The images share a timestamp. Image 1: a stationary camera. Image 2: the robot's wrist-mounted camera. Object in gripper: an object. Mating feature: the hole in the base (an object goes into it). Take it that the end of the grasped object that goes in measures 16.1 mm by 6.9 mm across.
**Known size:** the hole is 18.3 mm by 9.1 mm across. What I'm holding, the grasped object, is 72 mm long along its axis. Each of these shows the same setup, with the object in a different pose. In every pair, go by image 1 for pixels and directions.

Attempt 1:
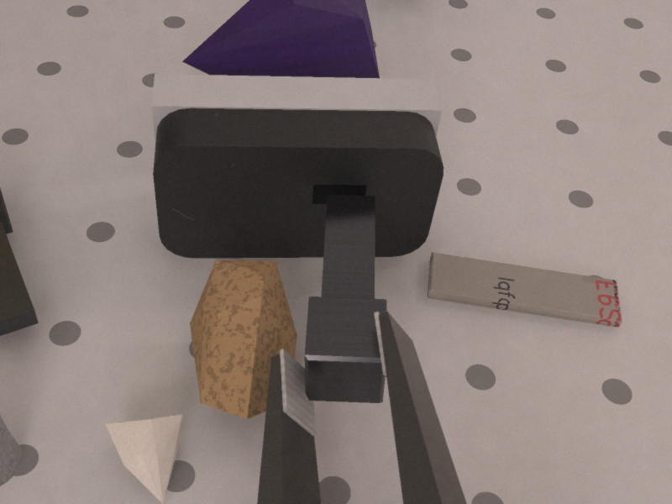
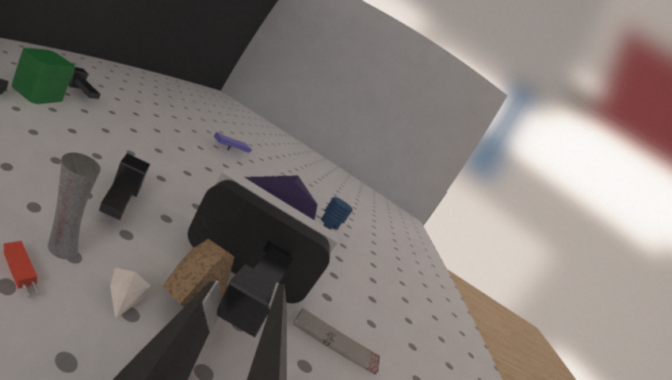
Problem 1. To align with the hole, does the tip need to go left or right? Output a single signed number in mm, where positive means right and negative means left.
-3.6

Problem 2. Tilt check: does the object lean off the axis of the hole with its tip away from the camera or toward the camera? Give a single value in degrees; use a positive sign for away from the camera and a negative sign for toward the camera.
1
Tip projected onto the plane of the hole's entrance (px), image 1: (349, 192)
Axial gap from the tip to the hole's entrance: 5.1 mm

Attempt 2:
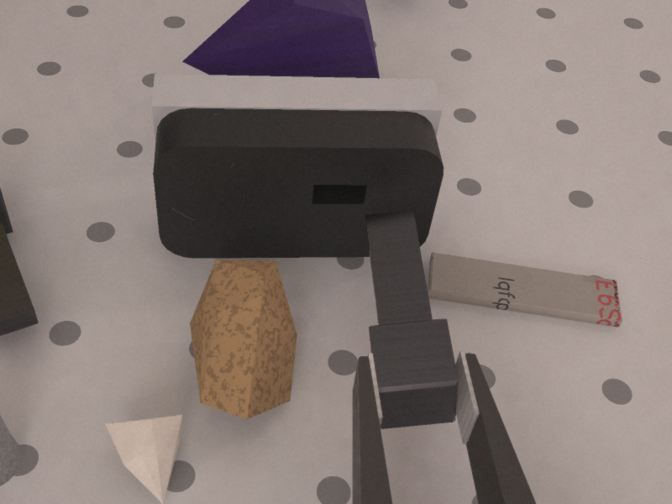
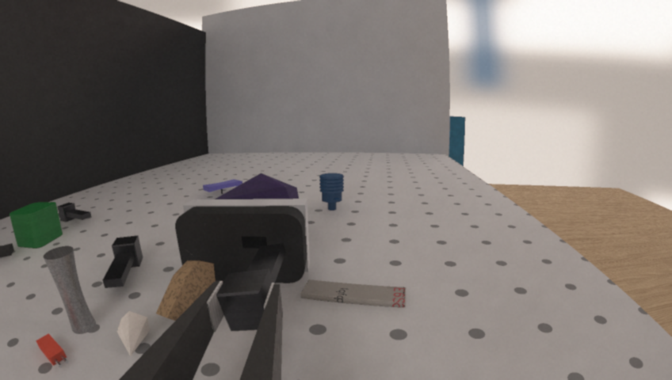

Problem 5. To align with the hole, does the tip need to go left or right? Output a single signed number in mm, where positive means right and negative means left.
-15.6

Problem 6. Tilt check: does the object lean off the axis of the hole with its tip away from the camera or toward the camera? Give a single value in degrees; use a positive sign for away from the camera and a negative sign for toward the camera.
-1
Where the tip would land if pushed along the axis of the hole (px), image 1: (385, 193)
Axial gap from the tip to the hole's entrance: 12.2 mm

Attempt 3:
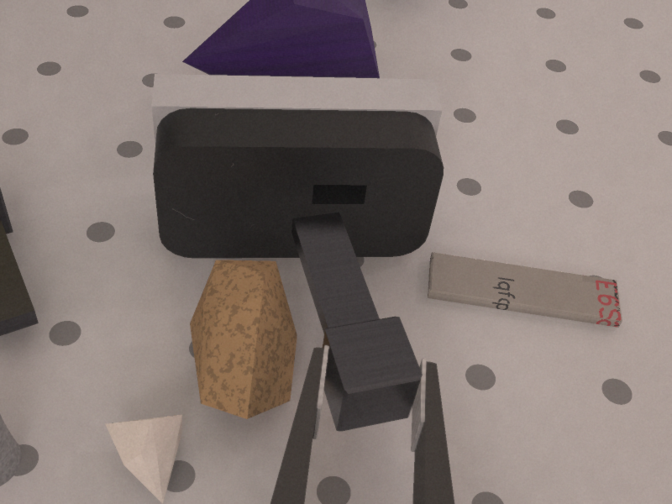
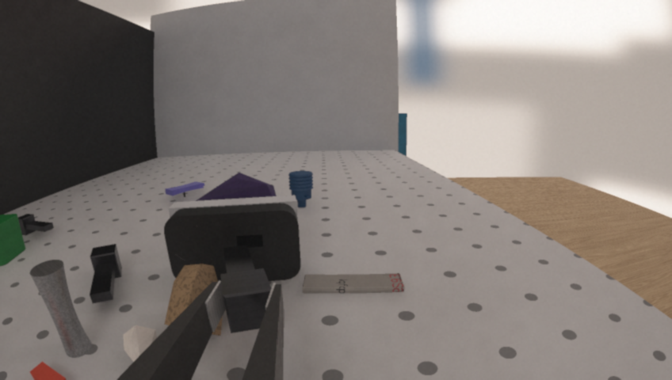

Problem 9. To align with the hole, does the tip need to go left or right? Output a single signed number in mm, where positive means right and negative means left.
9.1

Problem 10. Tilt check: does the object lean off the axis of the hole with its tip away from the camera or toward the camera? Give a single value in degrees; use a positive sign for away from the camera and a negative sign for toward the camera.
-2
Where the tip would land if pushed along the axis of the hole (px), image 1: (313, 198)
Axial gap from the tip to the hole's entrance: 11.5 mm

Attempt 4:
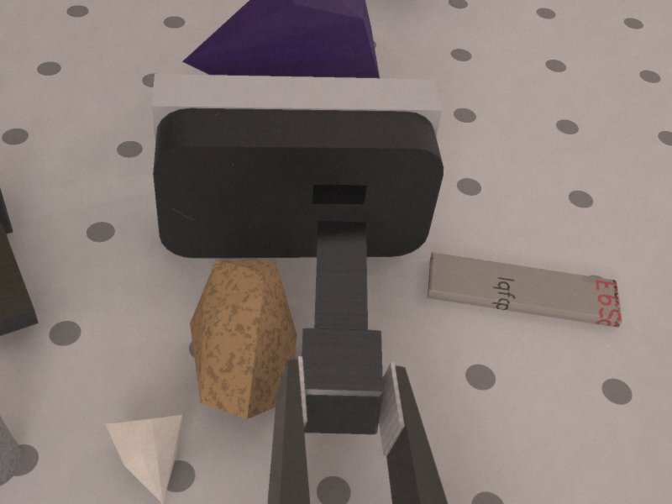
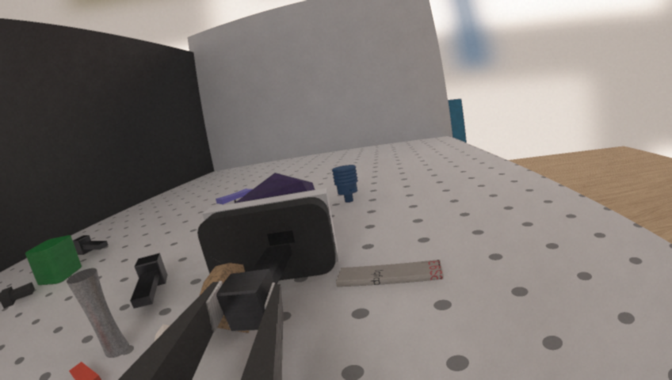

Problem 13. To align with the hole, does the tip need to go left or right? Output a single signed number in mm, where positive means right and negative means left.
0.7

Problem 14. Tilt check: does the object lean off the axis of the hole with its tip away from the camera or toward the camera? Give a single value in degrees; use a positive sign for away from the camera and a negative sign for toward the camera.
1
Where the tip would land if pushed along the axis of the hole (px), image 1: (338, 202)
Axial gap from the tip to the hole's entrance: 12.3 mm
